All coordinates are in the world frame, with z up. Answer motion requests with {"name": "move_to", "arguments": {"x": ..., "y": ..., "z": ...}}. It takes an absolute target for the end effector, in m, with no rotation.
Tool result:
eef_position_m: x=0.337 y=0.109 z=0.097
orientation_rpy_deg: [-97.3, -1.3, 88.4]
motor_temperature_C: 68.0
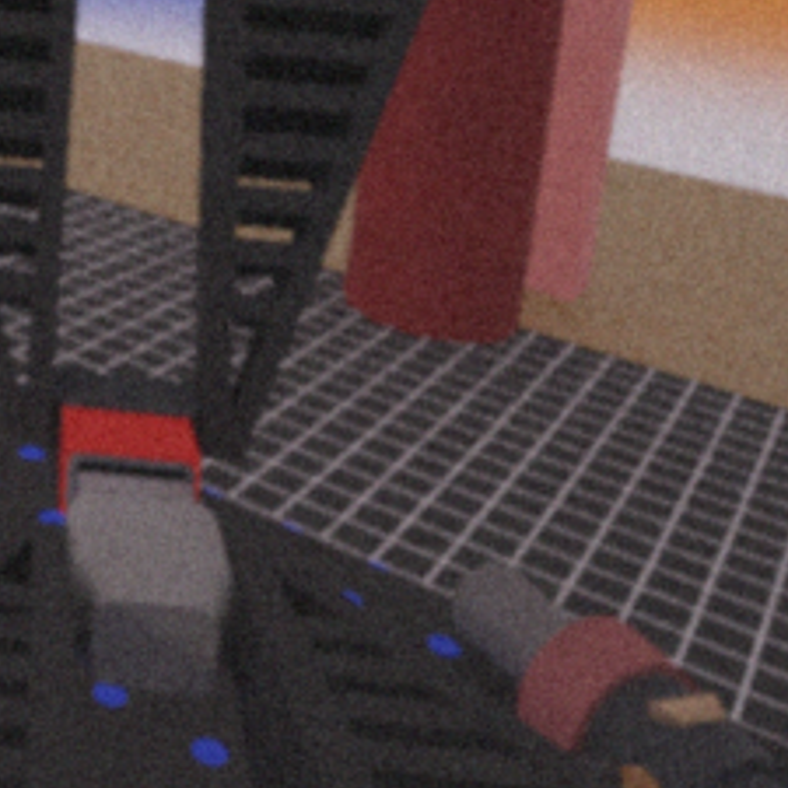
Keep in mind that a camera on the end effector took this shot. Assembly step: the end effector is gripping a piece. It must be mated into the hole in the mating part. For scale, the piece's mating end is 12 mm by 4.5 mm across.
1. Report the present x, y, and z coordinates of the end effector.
x=0.337 y=0.109 z=0.097
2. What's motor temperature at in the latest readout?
68.0 C
